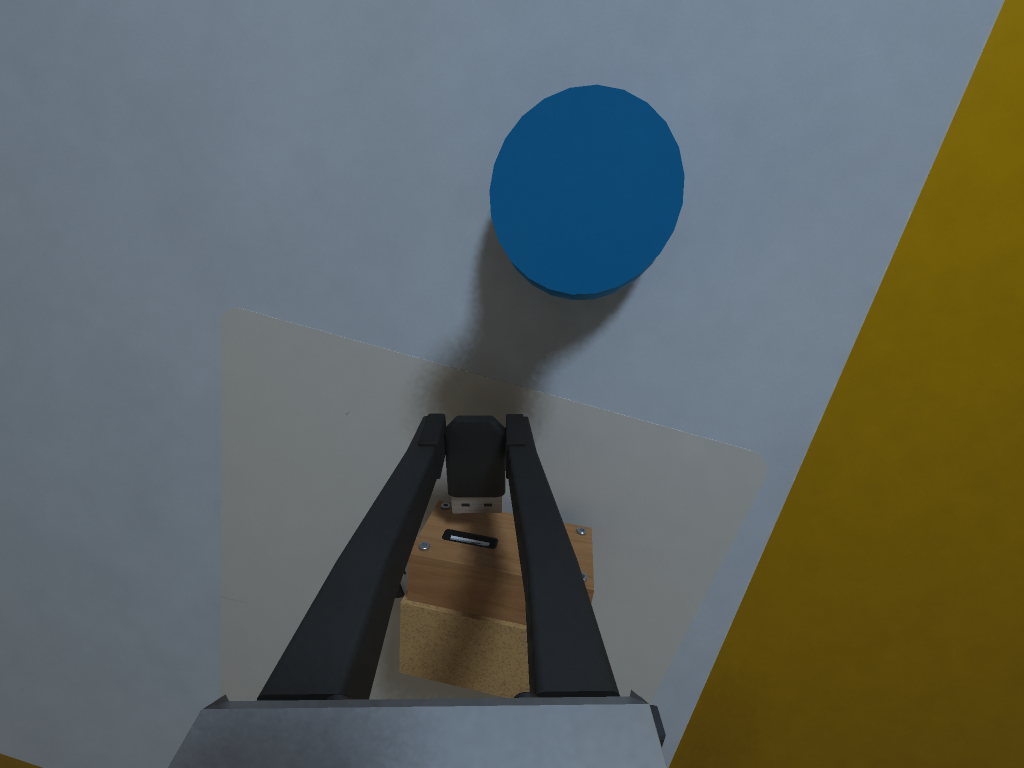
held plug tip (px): (477, 509)
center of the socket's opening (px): (470, 538)
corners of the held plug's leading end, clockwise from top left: (453, 506), (502, 505), (502, 513), (452, 513)
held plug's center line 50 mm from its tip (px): (474, 421)
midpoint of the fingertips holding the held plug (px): (476, 430)
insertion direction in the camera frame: [-0.10, 0.94, 0.31]
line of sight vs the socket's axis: 51°
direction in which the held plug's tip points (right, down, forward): [-0.01, 0.90, 0.43]
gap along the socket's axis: 13 mm
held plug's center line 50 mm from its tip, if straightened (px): (485, 416)
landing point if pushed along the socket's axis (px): (475, 532)
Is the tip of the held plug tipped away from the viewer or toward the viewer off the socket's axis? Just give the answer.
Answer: away
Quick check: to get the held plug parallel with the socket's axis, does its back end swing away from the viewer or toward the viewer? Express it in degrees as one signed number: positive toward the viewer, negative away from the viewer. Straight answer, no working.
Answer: -7
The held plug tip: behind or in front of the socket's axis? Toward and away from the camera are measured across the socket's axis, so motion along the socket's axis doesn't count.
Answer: behind
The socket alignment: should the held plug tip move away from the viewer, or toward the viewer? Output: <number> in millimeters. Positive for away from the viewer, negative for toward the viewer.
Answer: -5
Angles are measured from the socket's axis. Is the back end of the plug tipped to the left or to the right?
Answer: left
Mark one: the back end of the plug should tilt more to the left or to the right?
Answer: right
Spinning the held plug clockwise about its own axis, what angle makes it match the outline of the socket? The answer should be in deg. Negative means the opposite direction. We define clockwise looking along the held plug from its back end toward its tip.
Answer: 10
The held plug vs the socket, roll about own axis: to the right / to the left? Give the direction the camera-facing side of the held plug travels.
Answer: right
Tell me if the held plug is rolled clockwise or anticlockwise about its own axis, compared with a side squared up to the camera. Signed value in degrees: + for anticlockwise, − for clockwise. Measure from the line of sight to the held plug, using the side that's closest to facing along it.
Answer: -5
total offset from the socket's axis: 6 mm
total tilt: 9°
